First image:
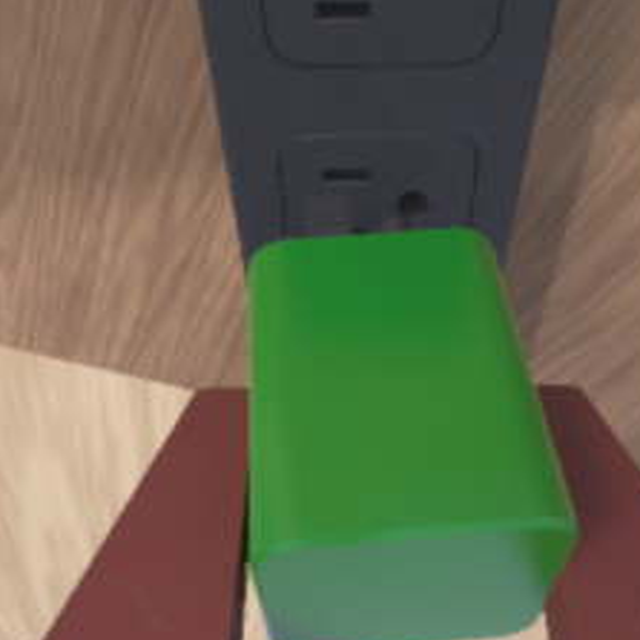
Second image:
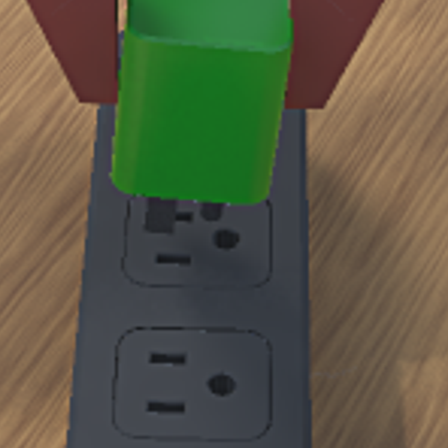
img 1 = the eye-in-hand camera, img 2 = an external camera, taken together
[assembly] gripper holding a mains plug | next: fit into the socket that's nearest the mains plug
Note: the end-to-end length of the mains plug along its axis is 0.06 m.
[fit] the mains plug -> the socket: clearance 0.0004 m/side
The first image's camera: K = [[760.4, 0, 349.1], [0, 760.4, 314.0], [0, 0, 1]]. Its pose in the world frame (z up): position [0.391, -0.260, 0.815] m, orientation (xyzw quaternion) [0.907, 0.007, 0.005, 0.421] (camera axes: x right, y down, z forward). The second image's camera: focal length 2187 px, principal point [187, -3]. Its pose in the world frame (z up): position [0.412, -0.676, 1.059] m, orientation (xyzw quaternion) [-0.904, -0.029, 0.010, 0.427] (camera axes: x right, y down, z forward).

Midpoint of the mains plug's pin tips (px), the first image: [358, 227]
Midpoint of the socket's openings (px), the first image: [377, 206]
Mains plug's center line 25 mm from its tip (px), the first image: [375, 348]
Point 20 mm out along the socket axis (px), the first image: [381, 296]
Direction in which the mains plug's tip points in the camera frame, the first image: [-0.09, -0.75, 0.66]
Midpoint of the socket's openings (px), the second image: [198, 237]
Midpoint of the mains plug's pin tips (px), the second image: [183, 213]
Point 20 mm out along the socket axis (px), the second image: [199, 170]
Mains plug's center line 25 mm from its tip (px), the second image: [194, 126]
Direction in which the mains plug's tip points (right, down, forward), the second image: [-0.09, 0.78, 0.62]
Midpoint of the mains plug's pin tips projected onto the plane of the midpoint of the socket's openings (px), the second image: [183, 233]
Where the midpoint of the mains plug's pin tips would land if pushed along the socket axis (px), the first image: [357, 201]

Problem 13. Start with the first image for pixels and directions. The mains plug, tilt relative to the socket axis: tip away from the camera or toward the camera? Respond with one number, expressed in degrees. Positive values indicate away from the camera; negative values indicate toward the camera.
1

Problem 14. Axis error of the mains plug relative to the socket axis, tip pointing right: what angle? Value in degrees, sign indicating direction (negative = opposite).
-5

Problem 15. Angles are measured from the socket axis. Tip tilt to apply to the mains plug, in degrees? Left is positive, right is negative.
-5°

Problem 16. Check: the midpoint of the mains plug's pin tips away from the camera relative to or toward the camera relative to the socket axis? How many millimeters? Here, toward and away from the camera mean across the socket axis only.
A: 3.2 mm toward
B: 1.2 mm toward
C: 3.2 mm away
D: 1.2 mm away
B

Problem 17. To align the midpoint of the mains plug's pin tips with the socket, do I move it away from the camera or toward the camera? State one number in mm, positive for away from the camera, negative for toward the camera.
1.2
